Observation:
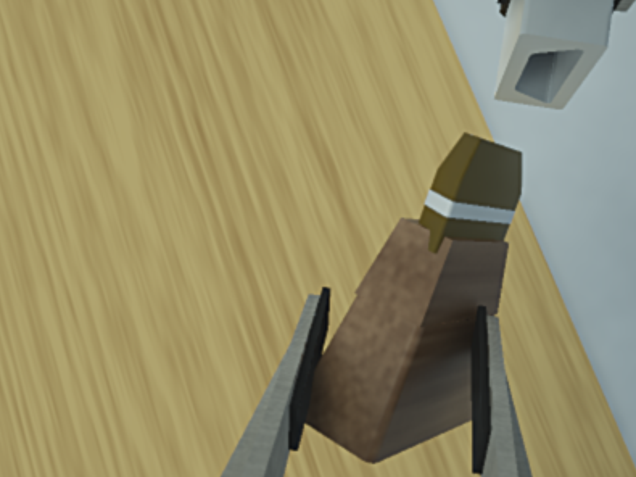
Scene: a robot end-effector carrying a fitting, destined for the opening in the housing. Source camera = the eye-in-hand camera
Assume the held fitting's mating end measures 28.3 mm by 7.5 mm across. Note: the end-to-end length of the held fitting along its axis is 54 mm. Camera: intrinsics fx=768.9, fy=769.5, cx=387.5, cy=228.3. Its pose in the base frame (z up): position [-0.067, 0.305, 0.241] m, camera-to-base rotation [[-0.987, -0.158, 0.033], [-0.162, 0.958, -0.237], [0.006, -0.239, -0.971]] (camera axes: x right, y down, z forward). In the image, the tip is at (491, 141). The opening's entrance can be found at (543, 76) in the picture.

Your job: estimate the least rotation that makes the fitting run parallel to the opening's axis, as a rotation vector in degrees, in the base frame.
[16, 1, 10]
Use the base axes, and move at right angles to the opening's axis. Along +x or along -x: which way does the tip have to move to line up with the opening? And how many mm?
-x, 7.6 mm
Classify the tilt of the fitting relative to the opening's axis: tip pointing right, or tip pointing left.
right
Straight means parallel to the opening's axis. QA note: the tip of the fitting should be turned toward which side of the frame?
Left
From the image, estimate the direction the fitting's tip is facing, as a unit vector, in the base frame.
[-0.18, -0.91, 0.37]
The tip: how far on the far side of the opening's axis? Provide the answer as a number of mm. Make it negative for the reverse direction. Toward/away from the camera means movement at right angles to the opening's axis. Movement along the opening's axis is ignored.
-1.0
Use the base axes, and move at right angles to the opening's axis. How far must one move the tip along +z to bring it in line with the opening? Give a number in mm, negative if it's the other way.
-0.2
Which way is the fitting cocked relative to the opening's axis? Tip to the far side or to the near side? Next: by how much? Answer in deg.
near side, 15°
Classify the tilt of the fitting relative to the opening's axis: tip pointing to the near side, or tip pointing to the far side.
near side
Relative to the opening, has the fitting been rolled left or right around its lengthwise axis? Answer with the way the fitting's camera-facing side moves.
left
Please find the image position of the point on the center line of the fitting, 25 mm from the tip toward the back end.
(443, 271)
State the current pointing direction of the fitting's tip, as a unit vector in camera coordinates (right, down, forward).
[0.33, -0.93, -0.15]
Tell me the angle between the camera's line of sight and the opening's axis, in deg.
70°
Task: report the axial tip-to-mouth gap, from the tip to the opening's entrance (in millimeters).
13.3 mm
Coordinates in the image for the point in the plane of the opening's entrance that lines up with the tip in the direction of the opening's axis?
(501, 69)
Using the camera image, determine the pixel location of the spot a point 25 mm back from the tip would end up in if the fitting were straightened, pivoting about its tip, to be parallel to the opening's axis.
(470, 280)
